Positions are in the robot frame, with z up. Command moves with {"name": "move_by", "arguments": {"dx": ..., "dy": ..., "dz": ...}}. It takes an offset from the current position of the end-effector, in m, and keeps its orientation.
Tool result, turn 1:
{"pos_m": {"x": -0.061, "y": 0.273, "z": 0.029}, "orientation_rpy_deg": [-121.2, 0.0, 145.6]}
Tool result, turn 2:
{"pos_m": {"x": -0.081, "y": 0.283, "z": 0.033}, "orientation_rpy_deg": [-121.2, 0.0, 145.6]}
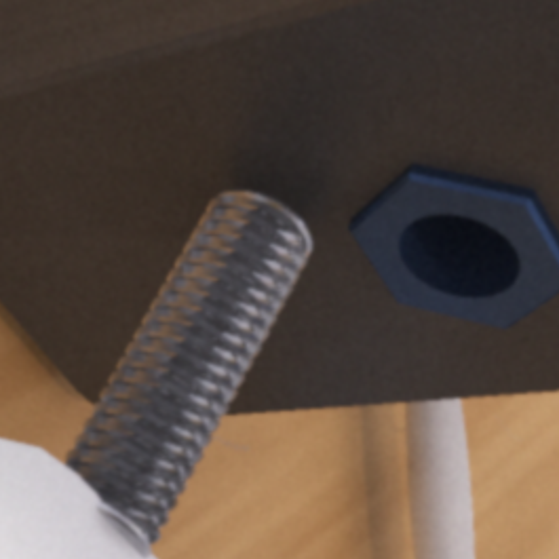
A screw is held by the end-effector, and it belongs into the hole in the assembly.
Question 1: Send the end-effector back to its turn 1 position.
{"name": "move_by", "arguments": {"dx": 0.020, "dy": -0.010, "dz": -0.004}}
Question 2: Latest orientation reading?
[-121.2, 0.0, 145.6]
